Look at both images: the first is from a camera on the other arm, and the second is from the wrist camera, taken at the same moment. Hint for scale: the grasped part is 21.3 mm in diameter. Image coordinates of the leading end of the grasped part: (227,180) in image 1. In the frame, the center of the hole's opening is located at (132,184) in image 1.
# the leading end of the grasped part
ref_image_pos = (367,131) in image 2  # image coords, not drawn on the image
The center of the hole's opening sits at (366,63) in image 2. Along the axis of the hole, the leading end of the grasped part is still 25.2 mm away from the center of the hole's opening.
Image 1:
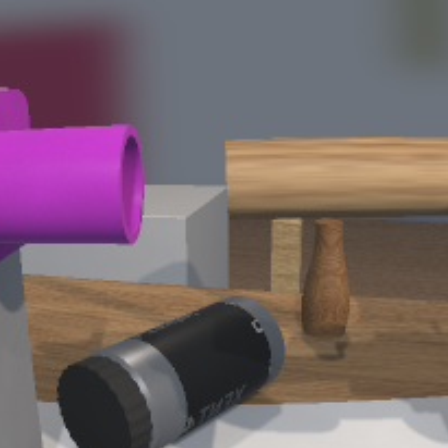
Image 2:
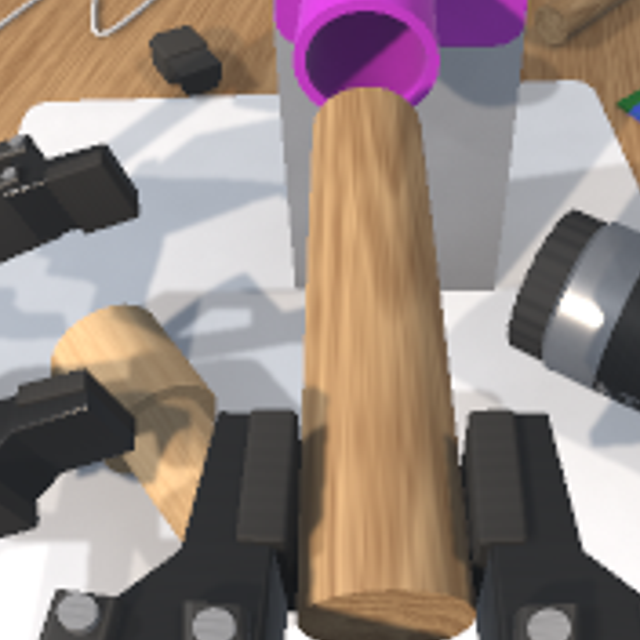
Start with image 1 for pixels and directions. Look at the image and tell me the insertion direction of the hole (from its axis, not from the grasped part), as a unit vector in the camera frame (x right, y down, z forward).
[-0.98, -0.01, 0.19]
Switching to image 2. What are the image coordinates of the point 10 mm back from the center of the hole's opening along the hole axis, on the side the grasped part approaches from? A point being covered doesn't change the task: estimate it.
(365,90)
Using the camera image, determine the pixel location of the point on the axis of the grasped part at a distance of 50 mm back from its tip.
(374,327)
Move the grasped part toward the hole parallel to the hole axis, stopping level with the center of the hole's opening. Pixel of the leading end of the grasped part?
(368,60)
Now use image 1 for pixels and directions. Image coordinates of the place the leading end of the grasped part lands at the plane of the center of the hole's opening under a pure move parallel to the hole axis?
(133,180)
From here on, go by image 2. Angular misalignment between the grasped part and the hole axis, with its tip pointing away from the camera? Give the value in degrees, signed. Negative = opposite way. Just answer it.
1
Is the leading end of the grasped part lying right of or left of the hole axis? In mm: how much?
right, 0.6 mm
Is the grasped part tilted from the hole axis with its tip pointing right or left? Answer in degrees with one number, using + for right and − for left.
-2
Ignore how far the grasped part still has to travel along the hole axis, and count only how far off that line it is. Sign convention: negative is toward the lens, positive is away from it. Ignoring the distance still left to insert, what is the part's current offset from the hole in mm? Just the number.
-0.9
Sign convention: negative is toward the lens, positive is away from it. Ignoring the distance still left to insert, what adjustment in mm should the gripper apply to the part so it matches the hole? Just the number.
0.9
